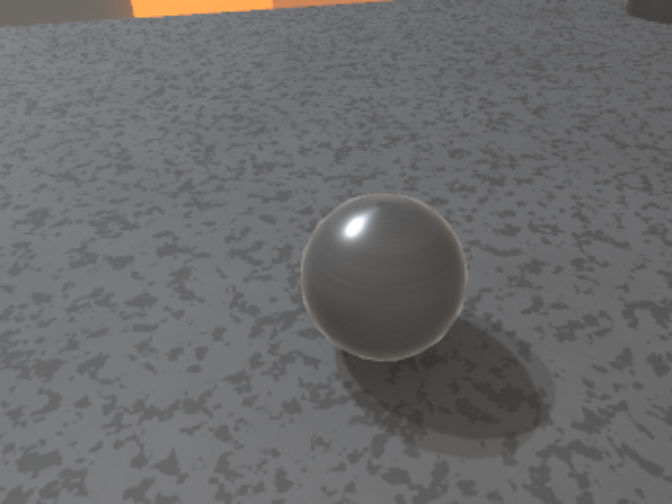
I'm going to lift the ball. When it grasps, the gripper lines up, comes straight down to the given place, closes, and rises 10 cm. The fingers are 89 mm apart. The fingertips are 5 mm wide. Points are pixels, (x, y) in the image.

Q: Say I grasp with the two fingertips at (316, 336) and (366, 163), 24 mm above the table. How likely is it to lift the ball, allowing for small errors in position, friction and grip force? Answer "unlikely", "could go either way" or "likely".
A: could go either way
